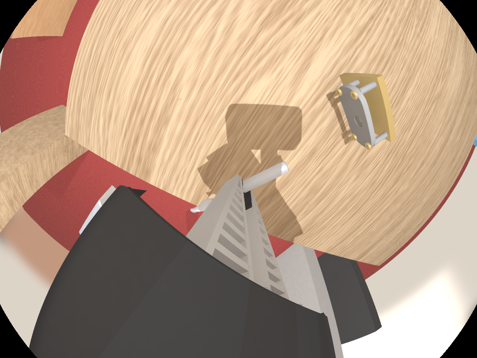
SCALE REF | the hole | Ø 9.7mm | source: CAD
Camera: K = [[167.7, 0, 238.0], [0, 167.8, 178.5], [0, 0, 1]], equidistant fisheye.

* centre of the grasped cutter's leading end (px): (287, 166)
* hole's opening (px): (358, 121)
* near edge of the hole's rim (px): (360, 120)
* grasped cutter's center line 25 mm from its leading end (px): (258, 180)
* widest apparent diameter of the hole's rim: 12 px
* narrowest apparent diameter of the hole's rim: 5 px
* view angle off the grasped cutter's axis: 85 degrees
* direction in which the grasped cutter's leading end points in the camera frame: [0.88, -0.43, -0.21]
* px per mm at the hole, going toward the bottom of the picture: 1.3
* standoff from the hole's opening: 70.6 mm
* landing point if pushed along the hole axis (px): (359, 123)
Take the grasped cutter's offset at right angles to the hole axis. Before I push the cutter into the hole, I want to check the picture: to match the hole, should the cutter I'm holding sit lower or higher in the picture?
higher
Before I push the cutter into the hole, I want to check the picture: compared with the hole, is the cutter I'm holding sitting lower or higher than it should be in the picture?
lower
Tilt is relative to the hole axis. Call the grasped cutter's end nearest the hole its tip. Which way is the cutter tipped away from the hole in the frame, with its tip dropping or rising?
dropping
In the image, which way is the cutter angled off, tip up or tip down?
Tip down
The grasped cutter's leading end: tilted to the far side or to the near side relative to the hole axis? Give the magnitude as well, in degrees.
far side, 5 degrees
